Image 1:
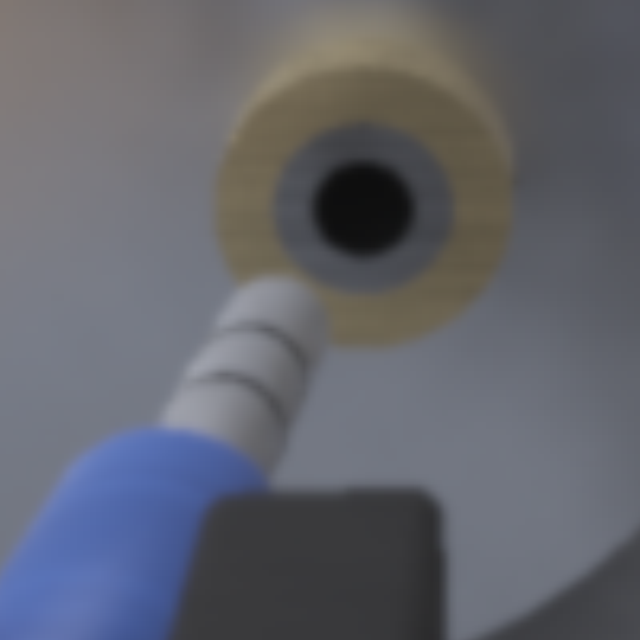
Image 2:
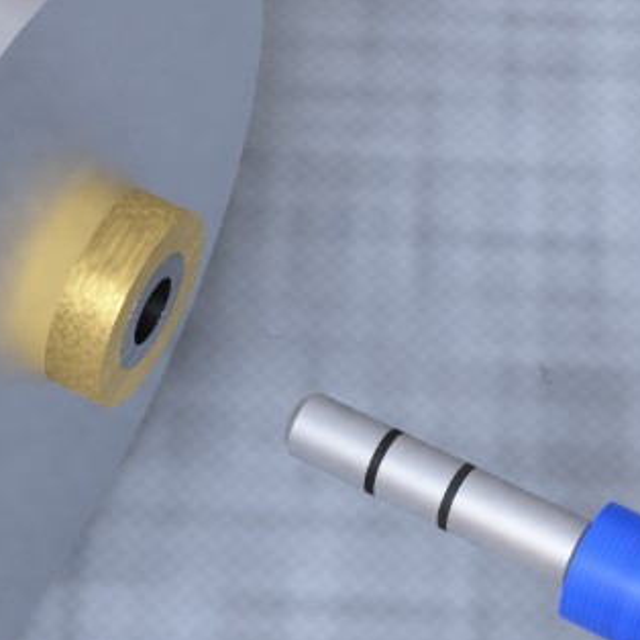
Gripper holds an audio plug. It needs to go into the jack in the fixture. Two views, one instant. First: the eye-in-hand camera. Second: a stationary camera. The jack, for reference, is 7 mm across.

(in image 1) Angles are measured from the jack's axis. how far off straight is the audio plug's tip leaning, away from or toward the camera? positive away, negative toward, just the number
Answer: +5°
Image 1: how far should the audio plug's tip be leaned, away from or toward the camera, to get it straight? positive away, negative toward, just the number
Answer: -5°
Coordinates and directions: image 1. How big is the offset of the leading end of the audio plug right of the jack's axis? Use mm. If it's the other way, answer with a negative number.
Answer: -3.5
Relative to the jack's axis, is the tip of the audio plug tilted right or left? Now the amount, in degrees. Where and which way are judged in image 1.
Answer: 4° right
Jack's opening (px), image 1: (363, 209)
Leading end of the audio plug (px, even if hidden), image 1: (278, 325)
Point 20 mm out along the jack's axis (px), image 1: (336, 343)
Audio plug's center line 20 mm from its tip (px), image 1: (210, 460)
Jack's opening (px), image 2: (152, 311)
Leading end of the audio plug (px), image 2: (297, 419)
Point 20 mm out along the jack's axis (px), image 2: (340, 400)
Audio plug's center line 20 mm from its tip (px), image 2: (488, 511)
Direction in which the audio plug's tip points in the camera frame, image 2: [-0.86, -0.37, 0.36]
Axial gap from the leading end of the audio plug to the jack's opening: 17.4 mm
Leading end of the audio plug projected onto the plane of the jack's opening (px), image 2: (133, 341)
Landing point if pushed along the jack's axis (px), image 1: (308, 210)
